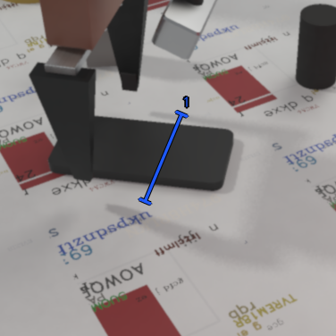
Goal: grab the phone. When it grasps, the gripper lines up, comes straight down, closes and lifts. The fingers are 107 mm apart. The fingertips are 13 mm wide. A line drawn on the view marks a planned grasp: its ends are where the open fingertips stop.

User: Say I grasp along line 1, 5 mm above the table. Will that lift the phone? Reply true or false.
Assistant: true
